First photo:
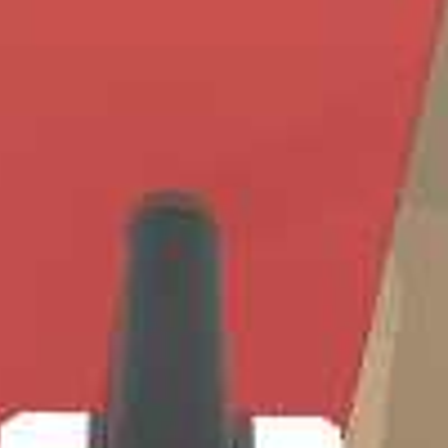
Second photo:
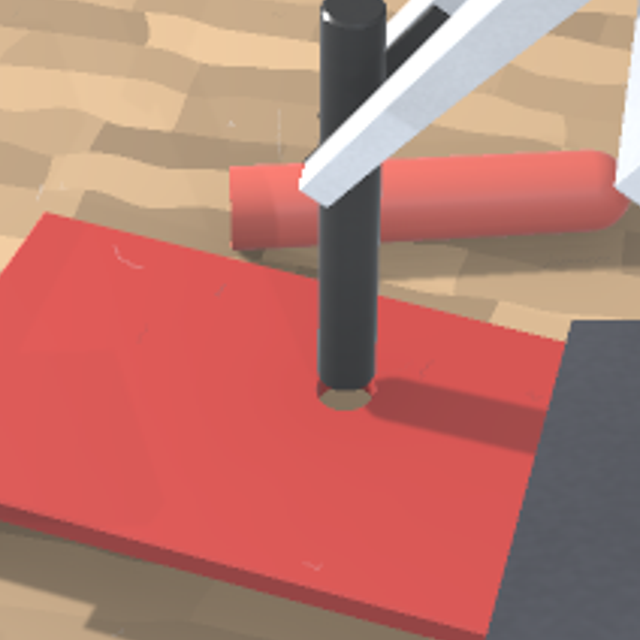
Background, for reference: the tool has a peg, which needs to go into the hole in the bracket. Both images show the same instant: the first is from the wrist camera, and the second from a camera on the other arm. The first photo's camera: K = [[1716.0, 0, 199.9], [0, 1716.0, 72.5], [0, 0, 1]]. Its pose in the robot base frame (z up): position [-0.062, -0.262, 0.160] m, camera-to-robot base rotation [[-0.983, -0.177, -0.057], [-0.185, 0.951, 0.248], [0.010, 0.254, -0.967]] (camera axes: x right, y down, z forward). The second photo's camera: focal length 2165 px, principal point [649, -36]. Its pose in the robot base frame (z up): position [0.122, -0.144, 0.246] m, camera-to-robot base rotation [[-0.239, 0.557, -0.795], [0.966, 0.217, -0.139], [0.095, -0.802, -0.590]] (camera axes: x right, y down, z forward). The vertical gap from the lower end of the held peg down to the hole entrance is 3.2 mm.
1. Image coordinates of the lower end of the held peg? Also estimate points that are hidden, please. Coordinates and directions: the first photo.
[173, 248]
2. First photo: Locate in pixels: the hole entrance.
[172, 234]
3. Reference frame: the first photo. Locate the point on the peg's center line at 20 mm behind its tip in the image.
[172, 345]
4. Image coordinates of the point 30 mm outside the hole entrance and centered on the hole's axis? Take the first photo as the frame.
[170, 385]
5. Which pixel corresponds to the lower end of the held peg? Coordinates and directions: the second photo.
[346, 371]
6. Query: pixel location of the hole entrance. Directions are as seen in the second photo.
[345, 388]
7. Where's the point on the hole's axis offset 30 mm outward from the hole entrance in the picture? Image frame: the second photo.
[348, 227]
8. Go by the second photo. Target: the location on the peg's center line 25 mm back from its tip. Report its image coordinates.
[349, 237]
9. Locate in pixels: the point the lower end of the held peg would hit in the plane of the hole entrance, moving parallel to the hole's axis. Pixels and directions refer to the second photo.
[346, 388]
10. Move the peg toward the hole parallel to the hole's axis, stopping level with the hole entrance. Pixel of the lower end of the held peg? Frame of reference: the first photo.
[173, 234]
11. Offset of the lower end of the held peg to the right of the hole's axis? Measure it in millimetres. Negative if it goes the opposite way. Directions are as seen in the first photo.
0.1
